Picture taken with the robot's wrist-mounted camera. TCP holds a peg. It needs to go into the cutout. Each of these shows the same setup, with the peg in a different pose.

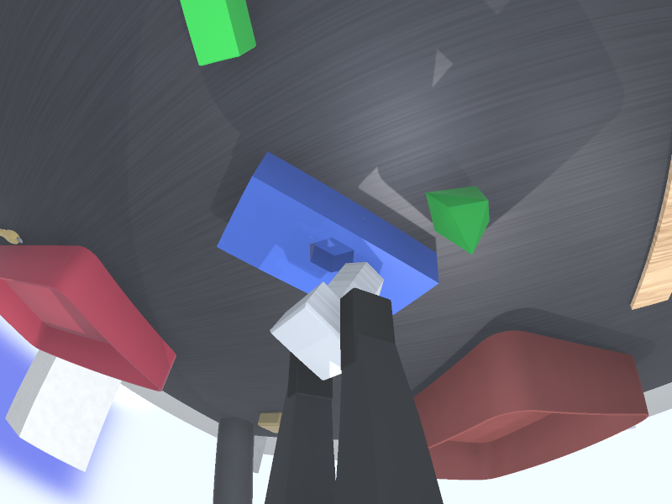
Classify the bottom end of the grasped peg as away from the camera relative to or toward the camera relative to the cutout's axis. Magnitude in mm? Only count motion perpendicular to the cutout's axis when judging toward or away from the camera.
away, 7.1 mm
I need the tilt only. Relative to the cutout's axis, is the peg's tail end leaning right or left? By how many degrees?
left, 19.4°
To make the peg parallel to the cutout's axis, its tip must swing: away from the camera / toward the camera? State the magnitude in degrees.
toward, 7.9°
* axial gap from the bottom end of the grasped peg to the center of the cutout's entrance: 3.5 mm

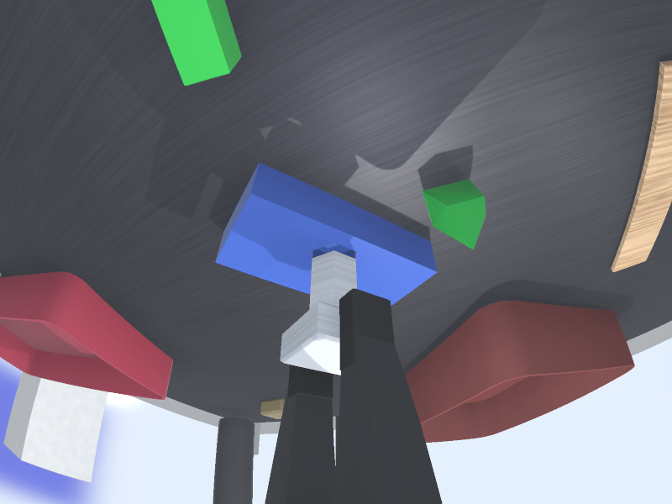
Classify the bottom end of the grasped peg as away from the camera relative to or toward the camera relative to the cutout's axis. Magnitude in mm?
0.0 mm
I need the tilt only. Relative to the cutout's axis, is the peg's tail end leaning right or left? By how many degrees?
0.0°
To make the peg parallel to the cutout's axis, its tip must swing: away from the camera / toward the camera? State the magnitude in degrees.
0.0°
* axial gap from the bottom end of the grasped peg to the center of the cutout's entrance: 3.5 mm

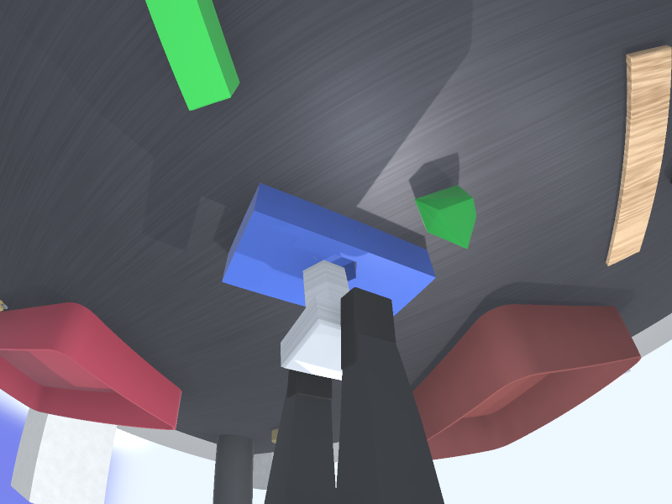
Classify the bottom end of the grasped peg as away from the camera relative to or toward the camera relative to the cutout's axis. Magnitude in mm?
toward, 0.5 mm
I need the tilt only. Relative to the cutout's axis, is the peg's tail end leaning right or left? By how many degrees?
right, 4.2°
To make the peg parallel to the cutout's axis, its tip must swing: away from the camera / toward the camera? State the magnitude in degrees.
toward, 7.4°
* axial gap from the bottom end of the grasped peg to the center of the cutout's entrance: 4.0 mm

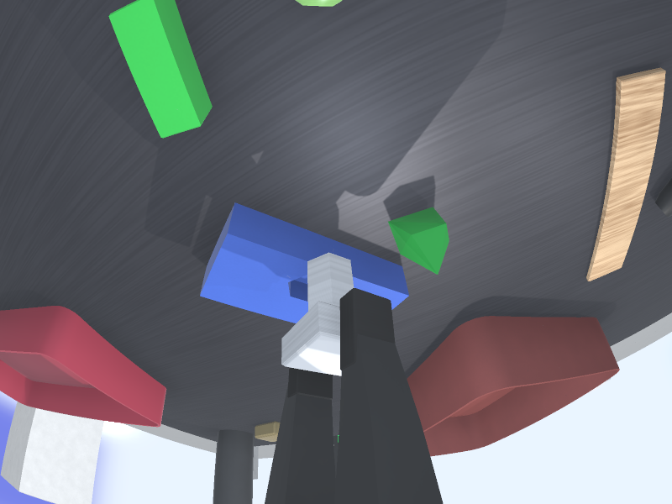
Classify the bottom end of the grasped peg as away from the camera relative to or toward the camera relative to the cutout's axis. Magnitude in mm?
toward, 13.4 mm
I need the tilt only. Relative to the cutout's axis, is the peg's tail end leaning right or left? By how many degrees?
right, 0.7°
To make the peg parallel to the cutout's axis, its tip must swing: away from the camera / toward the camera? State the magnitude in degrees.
away, 1.3°
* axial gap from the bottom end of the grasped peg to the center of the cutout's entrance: 0.4 mm

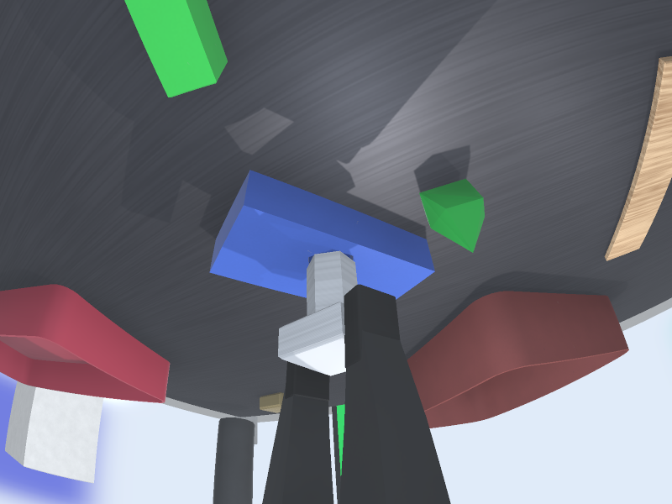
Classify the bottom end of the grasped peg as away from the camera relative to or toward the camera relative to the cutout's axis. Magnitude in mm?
0.0 mm
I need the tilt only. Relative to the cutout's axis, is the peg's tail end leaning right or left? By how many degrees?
left, 0.3°
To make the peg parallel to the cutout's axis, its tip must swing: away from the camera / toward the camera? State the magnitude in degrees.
toward, 1.6°
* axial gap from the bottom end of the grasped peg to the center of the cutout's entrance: 0.6 mm

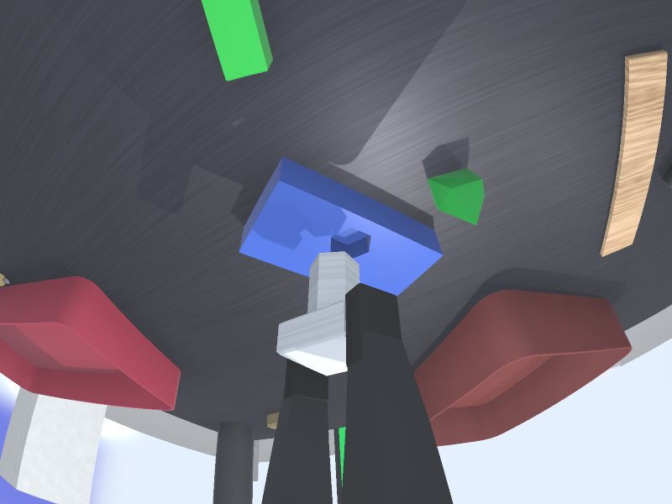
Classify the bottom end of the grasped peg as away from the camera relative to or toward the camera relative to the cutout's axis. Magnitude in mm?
toward, 5.7 mm
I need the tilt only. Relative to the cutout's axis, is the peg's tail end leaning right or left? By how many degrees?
left, 3.0°
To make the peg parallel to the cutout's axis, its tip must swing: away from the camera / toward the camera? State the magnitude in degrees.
away, 4.2°
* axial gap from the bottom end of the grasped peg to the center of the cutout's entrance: 16.6 mm

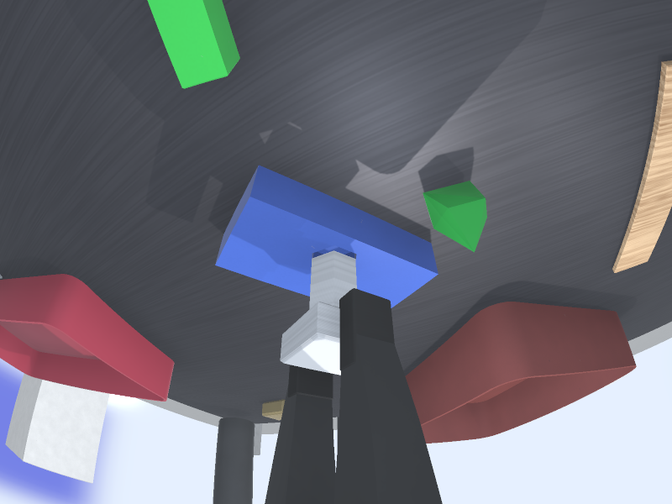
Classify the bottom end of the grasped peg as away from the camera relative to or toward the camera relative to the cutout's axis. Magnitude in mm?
toward, 0.1 mm
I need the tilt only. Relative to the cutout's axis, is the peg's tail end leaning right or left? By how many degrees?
right, 0.1°
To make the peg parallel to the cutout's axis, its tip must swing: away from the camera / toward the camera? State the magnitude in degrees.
0.0°
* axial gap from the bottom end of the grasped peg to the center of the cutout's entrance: 2.4 mm

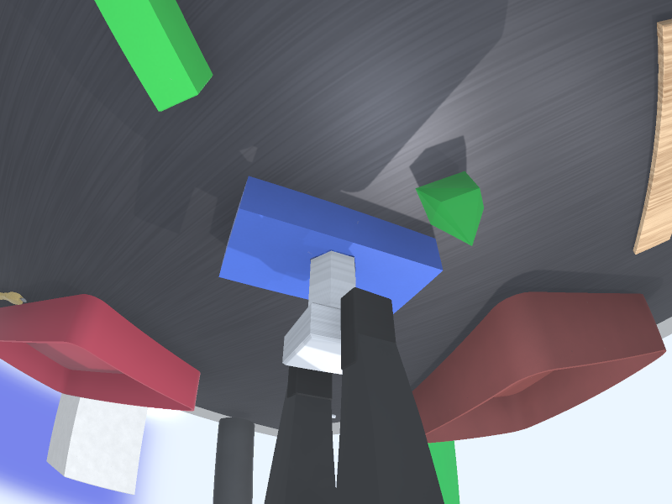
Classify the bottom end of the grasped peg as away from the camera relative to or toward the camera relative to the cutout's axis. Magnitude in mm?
toward, 0.1 mm
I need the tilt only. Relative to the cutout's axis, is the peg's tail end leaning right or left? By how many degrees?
0.0°
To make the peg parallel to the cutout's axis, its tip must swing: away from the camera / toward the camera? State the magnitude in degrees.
0.0°
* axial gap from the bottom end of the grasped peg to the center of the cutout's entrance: 0.5 mm
